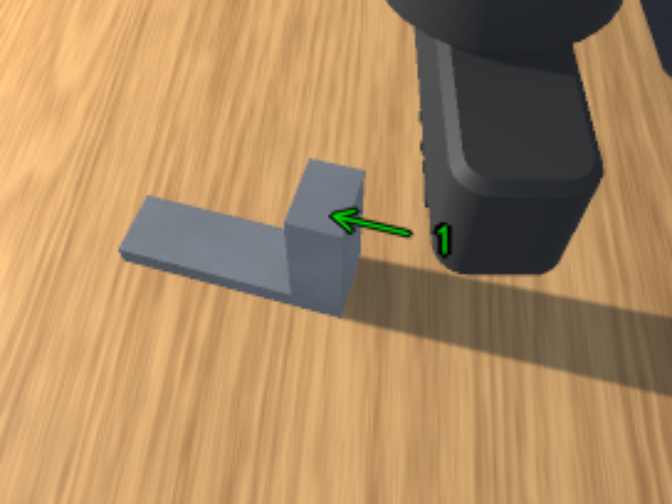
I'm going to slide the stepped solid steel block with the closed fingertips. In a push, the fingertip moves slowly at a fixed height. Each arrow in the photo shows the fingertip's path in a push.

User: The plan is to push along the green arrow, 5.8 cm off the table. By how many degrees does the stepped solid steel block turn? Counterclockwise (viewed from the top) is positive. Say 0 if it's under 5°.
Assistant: 0
